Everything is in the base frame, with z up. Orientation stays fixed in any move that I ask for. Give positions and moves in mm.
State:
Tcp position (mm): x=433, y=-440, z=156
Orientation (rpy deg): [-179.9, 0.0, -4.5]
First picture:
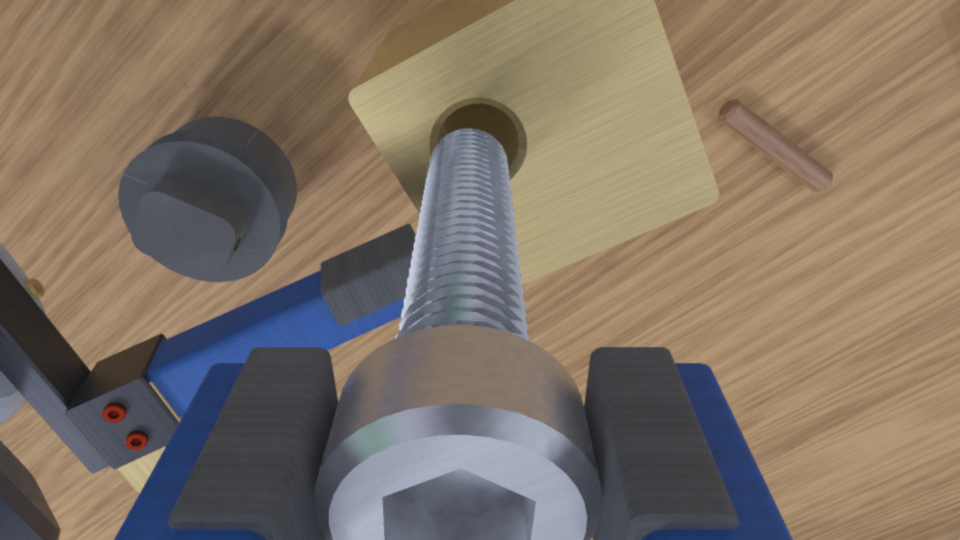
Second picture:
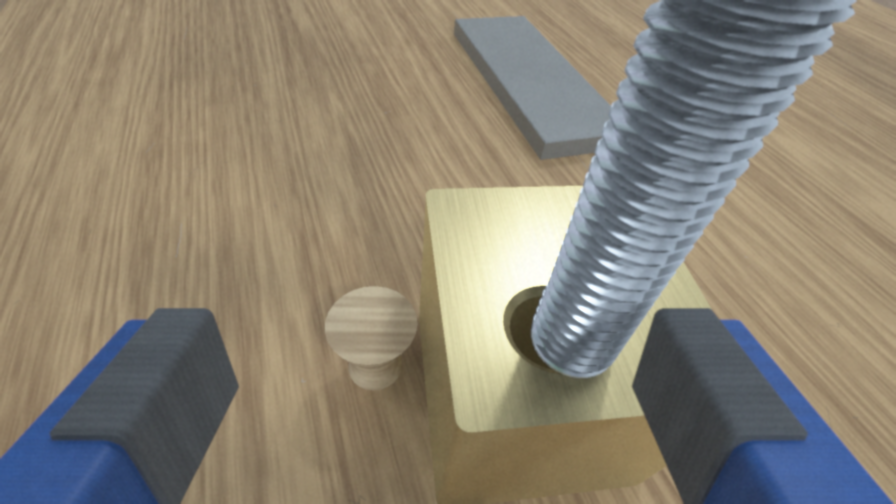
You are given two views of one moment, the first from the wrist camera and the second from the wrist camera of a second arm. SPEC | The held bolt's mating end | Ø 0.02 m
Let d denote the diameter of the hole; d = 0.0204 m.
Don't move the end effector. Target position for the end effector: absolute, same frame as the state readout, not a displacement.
x=433, y=-440, z=156
